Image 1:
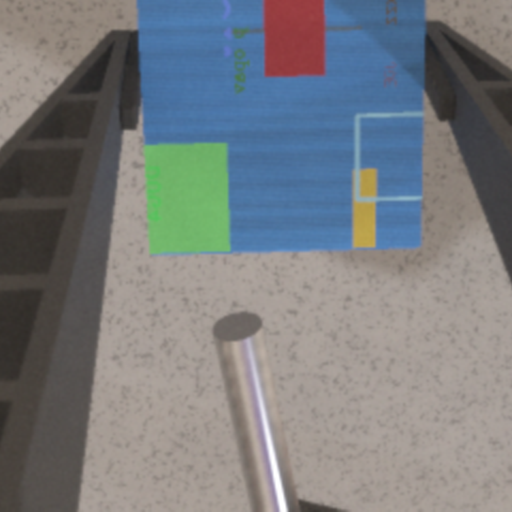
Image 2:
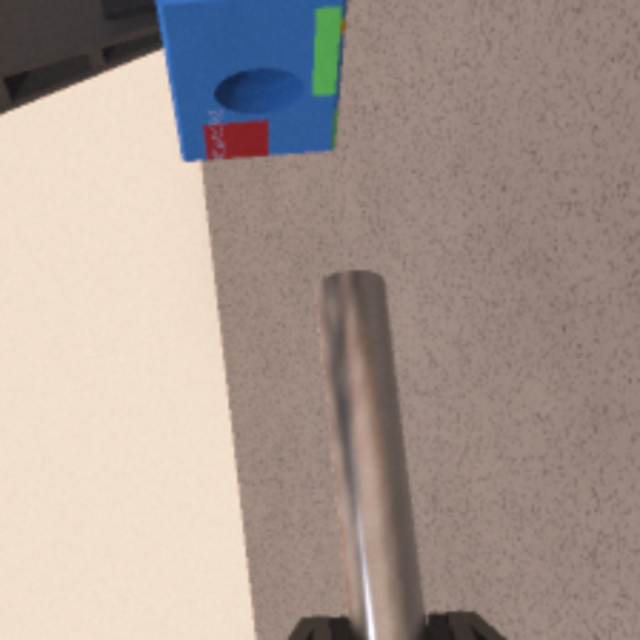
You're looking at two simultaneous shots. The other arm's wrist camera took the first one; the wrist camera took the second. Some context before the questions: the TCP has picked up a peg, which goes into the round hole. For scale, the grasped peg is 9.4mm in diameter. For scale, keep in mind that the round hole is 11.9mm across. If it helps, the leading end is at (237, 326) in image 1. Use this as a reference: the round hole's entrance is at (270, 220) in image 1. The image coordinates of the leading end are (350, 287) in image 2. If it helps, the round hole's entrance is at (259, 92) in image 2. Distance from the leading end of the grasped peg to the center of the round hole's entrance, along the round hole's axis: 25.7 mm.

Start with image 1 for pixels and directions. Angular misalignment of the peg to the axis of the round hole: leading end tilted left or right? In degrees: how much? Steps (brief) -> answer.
Leading end at (237, 326)
30 mm back along its center line: (266, 464)
If it were straight, that would be at (241, 467)
The difference has a component of 24.8 px right
At about 5.28 px/mm, that's 24.8 / 5.28 = 4.7 mm
Its back end leans asin(4.7 / 30) = 9° that way, so its leading end points left
Answer: left, 9 degrees
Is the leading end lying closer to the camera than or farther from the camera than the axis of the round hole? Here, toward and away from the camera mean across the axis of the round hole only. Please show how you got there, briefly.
Image 1: leading end at (237, 326), round hole at (270, 220)
Image 2: leading end at (350, 287), round hole at (259, 92)
Let g be the gap along the axis, d the offset away from image 1's camera, and s the offset to the right in image 1
s ≈ -6.3 mm
In image 1 it looks 18.8 mm out along the axis: 0.9 g - 0.44 d - 0.01 s = 18.8
In image 2 it looks 9.8 mm across the axis (right is positive): 1.0 d - 0.01 s = 9.8
Solving: g = 25.6 mm, d = 9.7 mm
Answer: farther
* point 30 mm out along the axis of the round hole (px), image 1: (273, 379)
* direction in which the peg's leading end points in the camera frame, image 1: [-0.19, -0.95, -0.24]
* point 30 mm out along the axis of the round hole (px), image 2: (277, 309)
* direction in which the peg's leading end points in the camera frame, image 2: [-0.08, -0.95, 0.31]
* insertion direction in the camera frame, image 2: [-0.08, -0.98, 0.16]
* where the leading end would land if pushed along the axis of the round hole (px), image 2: (333, 108)
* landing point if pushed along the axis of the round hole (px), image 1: (233, 196)
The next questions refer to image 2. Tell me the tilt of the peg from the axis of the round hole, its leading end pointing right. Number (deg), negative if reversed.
-1
